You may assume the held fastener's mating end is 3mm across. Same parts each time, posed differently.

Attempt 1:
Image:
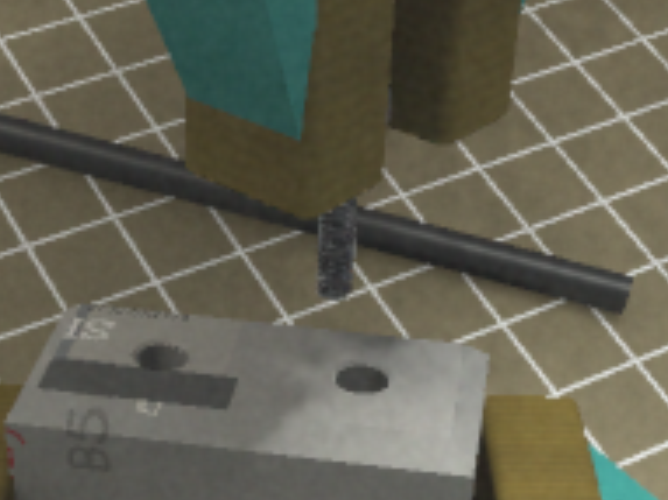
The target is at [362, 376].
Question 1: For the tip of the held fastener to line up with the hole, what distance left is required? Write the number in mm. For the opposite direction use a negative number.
-2.7

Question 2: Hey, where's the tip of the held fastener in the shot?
[333, 291]

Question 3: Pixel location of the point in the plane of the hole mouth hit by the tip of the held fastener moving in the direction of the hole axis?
[330, 366]

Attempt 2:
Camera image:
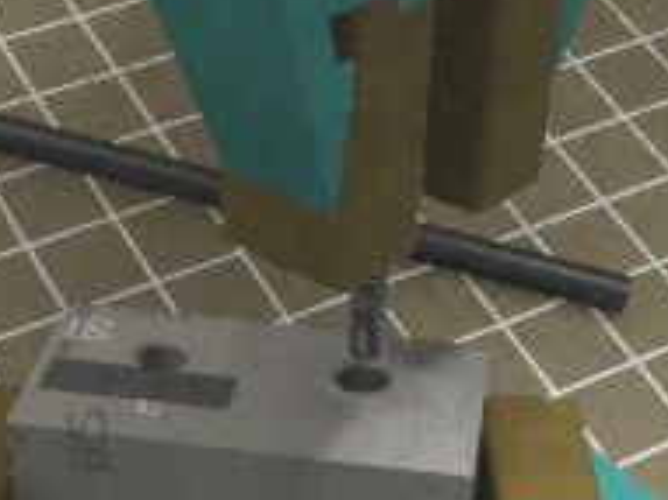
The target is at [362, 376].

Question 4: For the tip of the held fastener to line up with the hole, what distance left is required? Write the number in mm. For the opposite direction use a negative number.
0.0

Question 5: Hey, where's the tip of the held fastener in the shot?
[364, 353]

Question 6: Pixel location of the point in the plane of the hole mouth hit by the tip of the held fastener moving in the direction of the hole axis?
[362, 376]

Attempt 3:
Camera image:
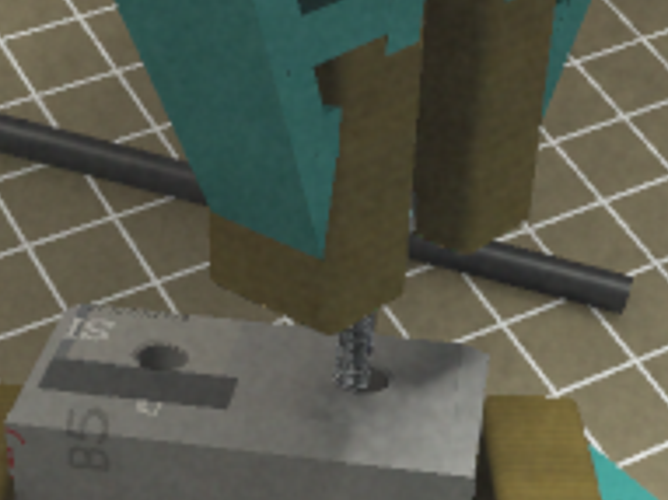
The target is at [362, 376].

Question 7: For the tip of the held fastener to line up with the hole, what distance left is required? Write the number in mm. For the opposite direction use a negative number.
-0.9

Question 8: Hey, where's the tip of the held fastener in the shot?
[351, 379]

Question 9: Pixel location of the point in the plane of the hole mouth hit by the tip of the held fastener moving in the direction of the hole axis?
[351, 382]

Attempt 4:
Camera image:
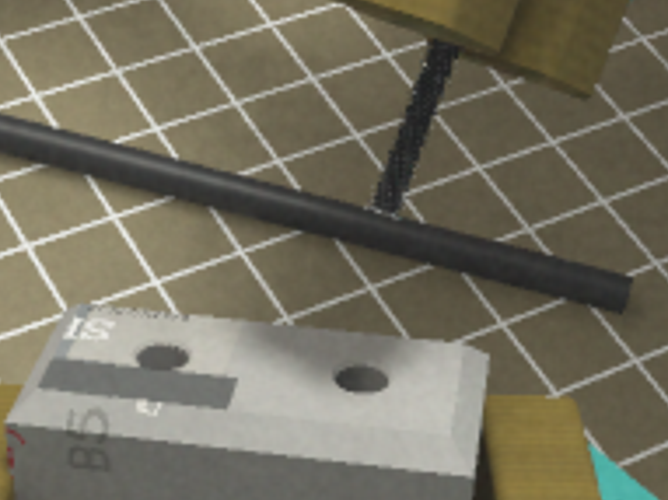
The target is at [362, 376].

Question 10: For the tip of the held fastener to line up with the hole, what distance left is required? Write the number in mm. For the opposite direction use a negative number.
0.8

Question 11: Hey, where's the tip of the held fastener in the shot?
[383, 212]

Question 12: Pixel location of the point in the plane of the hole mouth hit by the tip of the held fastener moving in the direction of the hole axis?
[372, 371]

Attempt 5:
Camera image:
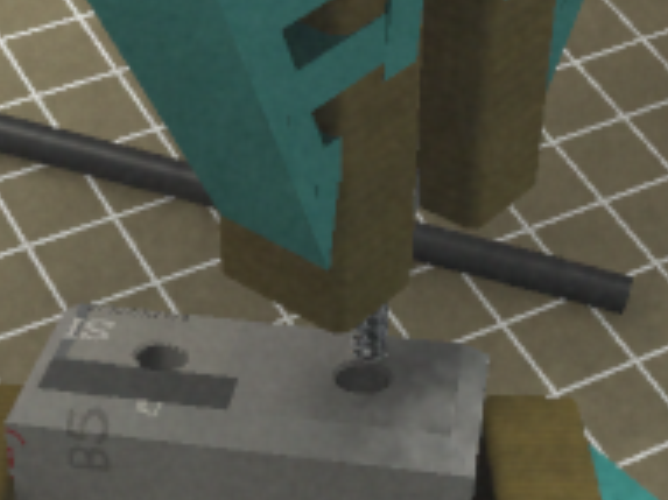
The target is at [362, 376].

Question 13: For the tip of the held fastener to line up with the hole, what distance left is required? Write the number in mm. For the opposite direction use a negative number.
0.5

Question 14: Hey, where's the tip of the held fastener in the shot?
[369, 351]

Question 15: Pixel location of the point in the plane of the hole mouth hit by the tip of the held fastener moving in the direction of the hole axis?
[369, 355]

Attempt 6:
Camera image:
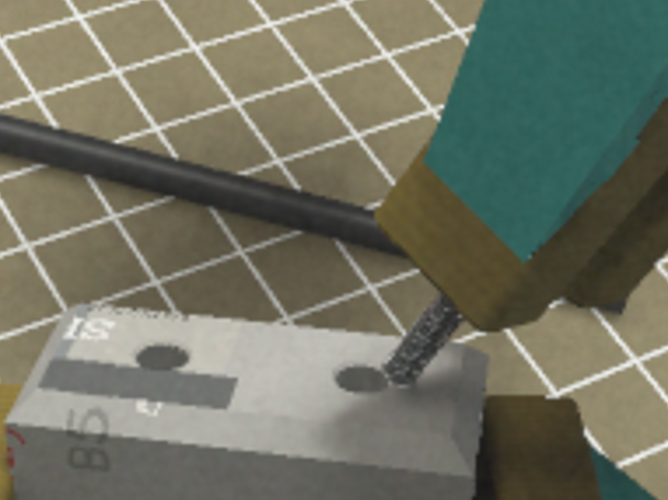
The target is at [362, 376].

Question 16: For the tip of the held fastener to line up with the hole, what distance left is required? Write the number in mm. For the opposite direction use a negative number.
2.7

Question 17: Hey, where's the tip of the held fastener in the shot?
[395, 375]

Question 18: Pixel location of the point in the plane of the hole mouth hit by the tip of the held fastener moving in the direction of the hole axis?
[393, 397]

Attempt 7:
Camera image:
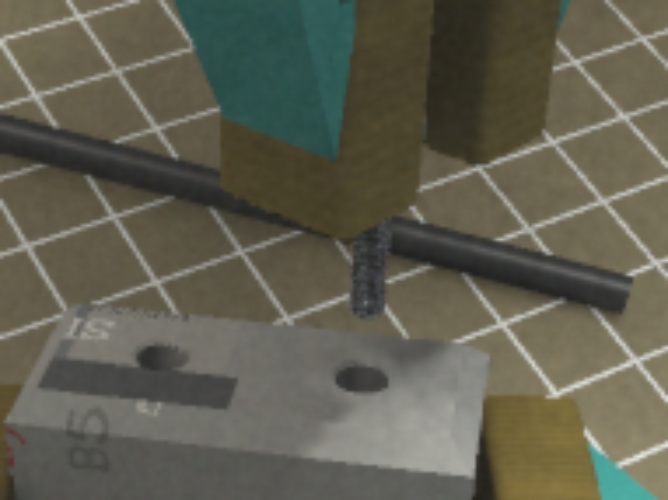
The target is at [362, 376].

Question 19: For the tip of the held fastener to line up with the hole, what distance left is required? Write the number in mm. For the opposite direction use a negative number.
0.0

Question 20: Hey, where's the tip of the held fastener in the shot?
[366, 310]

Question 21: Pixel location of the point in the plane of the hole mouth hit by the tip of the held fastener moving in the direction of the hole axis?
[362, 376]

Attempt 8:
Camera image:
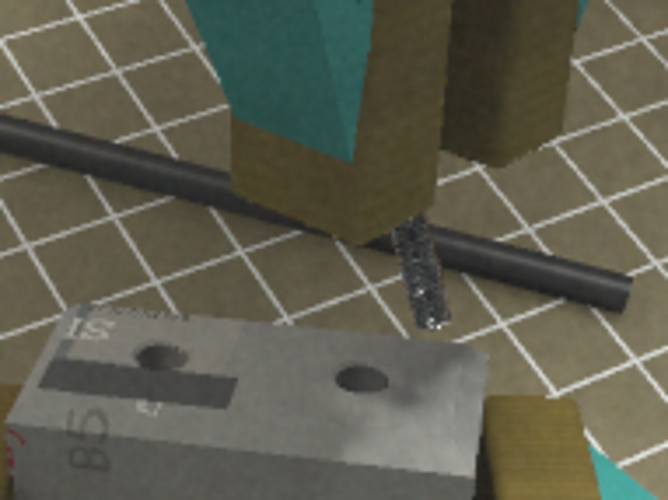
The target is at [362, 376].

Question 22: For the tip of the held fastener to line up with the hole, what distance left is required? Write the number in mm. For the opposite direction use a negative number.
5.3

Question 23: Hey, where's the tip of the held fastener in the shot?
[433, 322]

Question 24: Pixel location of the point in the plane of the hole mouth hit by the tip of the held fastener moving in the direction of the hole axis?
[425, 407]
